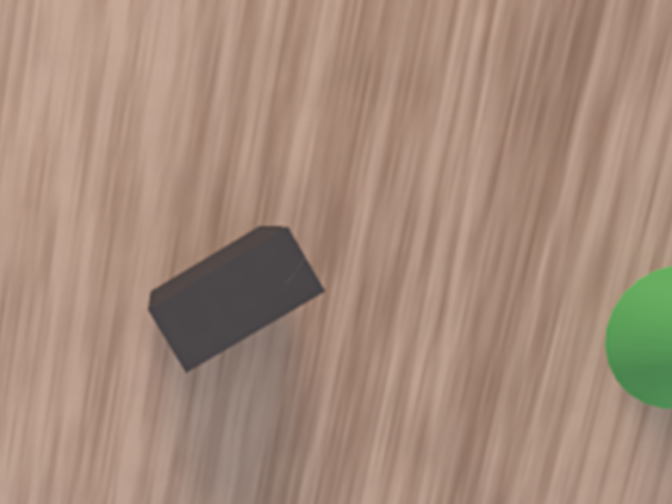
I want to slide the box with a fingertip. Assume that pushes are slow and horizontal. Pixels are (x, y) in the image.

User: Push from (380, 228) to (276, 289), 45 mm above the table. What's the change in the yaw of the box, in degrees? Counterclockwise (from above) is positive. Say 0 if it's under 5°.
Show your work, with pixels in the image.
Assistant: In the image, it goes mostly left.
The center of mass is at (227, 291).
The push's line passes below the center of mass.
Pushing left, below the center of mass, turns it clockwise.
Answer: -17
